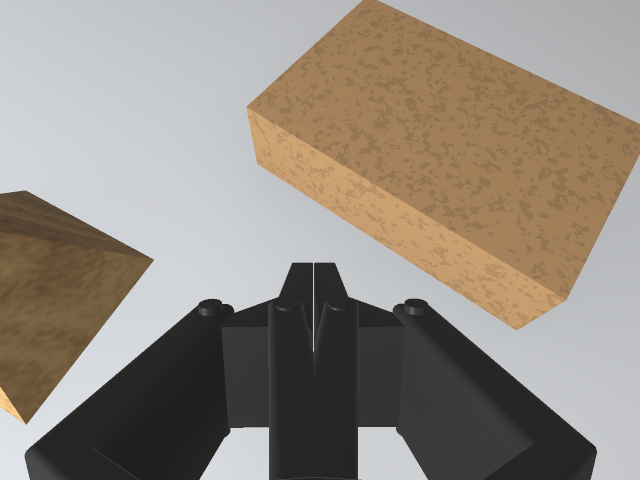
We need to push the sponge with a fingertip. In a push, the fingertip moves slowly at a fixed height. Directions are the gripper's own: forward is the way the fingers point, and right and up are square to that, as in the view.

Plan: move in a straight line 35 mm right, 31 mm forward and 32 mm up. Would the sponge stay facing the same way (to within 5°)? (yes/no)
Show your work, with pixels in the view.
The push goes from [313, 301] to [421, 170].
In the view, it goes mostly up.
The center of mass is at [435, 148].
The push's line passes through the center of mass.
Pushing up, through the center of mass, slides it with almost no turn.
Answer: yes
